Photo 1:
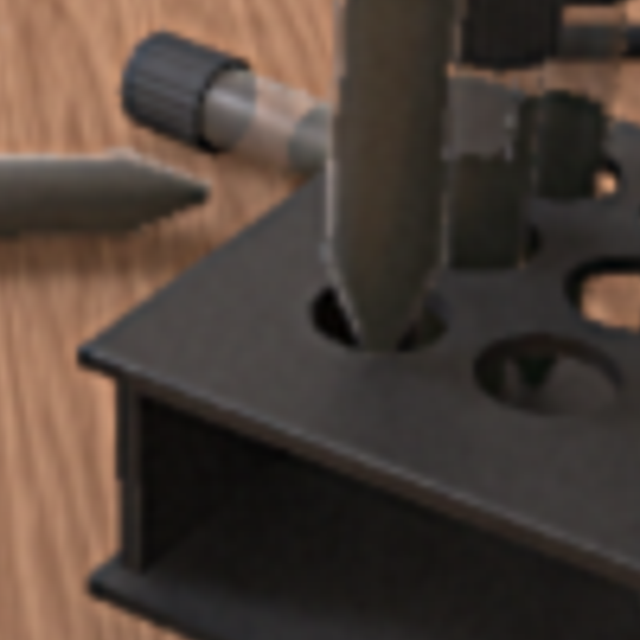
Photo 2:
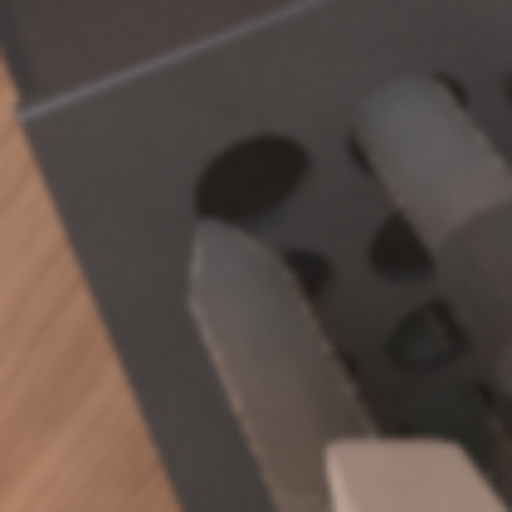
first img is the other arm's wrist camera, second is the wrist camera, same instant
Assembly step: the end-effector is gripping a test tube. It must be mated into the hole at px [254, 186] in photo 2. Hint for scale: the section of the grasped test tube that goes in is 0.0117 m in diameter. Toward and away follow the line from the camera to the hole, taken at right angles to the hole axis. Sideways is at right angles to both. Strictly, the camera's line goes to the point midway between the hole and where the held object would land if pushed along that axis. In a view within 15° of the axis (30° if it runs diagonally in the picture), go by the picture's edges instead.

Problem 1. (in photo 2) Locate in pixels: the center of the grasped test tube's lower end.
(210, 228)
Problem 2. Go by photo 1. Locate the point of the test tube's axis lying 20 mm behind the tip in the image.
(388, 174)
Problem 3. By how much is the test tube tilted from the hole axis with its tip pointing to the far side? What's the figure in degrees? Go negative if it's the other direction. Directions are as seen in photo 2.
0
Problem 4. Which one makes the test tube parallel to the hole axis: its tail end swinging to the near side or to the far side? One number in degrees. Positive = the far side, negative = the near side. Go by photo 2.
0
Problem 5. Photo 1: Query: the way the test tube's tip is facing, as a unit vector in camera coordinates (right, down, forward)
[-0.02, 0.79, 0.62]
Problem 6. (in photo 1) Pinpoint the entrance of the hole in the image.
(381, 314)
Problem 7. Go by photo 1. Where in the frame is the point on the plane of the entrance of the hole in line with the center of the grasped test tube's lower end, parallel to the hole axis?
(378, 352)
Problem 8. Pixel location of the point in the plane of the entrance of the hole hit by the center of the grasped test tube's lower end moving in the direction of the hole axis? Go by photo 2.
(209, 227)
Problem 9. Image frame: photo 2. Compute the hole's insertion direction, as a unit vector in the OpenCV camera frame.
[-0.22, -0.67, 0.71]
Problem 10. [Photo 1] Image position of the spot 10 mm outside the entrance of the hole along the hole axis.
(386, 229)
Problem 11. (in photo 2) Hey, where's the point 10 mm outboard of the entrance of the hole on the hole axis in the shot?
(282, 239)
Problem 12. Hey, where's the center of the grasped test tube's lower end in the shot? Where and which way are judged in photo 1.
(378, 351)
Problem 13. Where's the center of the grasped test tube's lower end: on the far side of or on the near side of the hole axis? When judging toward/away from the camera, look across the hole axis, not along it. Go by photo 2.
Far side
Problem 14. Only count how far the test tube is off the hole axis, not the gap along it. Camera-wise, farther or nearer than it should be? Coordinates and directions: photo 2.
Farther
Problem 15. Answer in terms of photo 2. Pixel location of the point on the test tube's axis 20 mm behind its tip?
(264, 341)
